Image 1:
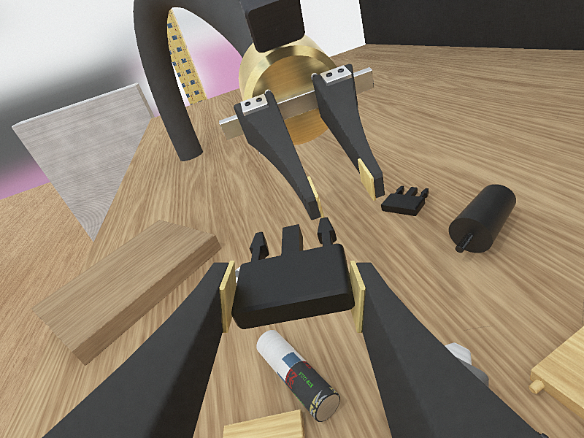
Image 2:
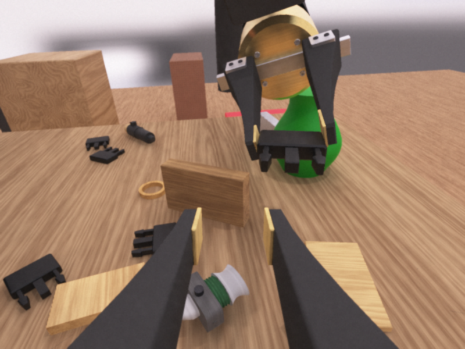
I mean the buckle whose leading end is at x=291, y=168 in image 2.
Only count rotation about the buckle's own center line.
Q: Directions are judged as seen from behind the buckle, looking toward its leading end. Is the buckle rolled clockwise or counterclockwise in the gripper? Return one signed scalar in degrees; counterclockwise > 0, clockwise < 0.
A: +16
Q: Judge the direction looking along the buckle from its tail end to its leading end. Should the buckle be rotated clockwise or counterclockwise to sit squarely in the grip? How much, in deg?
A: clockwise, 16°
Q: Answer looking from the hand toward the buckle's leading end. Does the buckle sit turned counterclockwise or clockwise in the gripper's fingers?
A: counterclockwise
